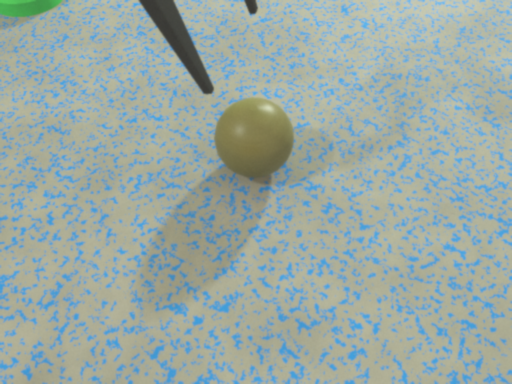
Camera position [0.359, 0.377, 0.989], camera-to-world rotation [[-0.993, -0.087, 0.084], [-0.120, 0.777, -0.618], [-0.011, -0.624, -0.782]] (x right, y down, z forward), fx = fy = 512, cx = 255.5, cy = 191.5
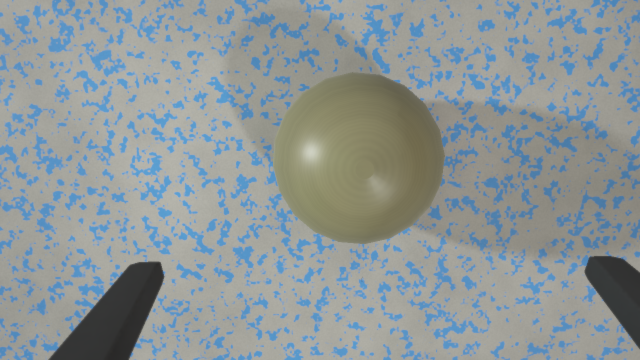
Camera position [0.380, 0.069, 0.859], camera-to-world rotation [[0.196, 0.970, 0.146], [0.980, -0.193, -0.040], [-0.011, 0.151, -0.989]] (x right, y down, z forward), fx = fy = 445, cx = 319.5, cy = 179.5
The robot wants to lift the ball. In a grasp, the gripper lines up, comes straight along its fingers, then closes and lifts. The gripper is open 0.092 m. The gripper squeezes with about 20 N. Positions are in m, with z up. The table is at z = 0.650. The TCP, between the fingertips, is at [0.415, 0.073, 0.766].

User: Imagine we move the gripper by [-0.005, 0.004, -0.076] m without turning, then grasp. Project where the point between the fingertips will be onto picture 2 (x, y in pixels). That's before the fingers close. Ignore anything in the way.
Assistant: [358, 184]

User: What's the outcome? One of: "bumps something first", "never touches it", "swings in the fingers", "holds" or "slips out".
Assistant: holds
